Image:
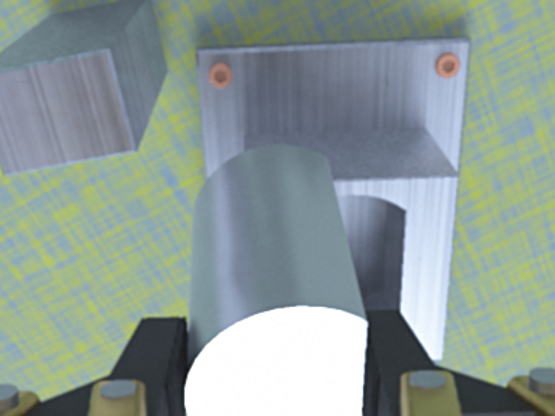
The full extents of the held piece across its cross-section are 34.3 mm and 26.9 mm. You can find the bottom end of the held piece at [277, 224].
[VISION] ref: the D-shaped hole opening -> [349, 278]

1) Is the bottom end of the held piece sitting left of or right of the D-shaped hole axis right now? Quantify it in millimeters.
12.7 mm left

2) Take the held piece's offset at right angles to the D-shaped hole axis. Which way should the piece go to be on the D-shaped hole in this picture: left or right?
right

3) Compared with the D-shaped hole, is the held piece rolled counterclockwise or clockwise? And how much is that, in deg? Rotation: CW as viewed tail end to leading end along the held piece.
0 degrees

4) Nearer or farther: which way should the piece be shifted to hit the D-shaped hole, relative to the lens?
Farther

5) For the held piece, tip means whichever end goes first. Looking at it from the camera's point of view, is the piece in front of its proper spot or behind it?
front

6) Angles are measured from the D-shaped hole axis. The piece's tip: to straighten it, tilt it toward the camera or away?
Away, by 9°.

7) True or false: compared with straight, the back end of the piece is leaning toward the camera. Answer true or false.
false

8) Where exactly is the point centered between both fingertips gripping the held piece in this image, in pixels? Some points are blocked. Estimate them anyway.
[271, 346]

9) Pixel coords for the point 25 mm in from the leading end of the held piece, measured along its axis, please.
[286, 297]

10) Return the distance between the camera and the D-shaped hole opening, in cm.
17.8 cm

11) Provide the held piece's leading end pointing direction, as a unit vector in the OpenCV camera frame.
[-0.05, -0.64, 0.76]

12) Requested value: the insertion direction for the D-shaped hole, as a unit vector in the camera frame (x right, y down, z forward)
[-0.02, -0.52, 0.86]

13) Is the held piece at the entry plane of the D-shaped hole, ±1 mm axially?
no

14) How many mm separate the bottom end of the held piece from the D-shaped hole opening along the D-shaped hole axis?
6.1 mm

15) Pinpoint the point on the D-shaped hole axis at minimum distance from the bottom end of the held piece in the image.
[352, 290]

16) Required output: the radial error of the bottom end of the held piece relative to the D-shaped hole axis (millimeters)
22.0
